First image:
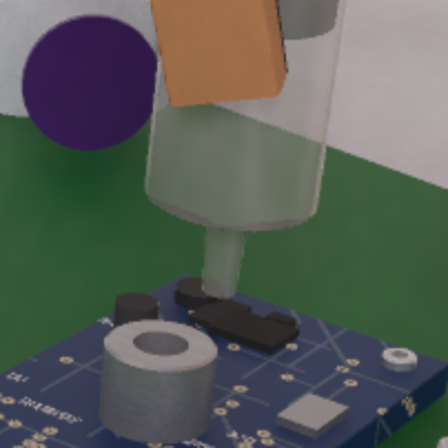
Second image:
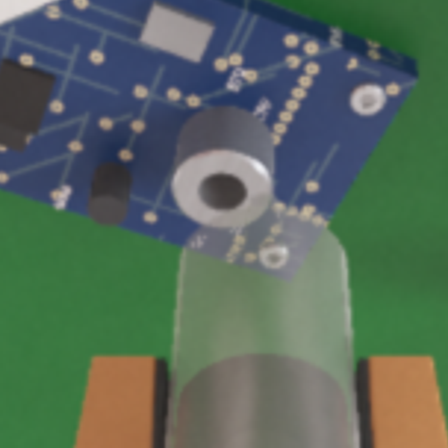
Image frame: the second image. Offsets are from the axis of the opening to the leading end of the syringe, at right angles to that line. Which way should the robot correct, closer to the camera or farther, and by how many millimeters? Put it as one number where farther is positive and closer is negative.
+8 mm
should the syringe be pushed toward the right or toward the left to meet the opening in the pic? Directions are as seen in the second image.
toward the left
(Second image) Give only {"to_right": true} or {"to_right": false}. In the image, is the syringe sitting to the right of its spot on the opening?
{"to_right": true}
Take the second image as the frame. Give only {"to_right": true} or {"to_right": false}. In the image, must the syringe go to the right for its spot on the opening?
{"to_right": false}
